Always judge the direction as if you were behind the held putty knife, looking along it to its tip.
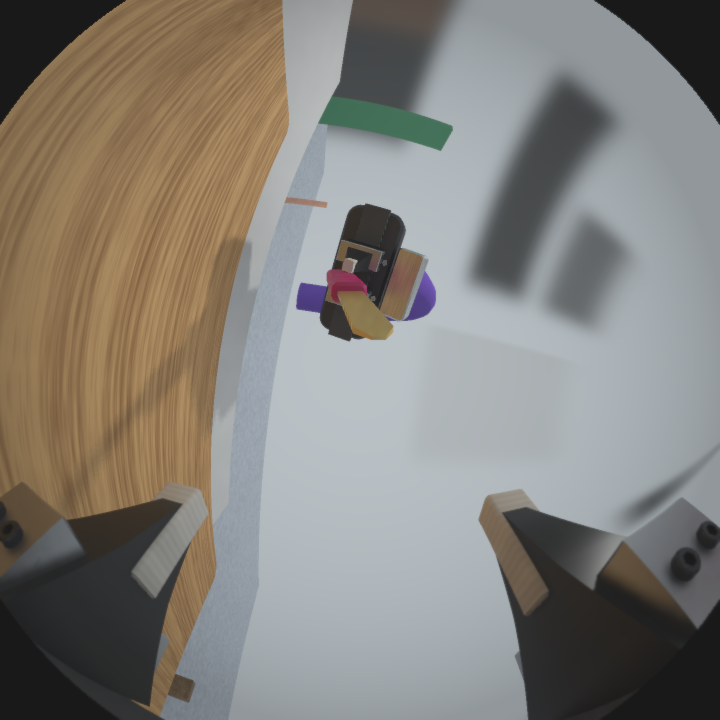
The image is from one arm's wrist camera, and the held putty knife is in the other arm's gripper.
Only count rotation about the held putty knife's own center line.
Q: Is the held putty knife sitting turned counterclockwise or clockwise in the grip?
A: clockwise
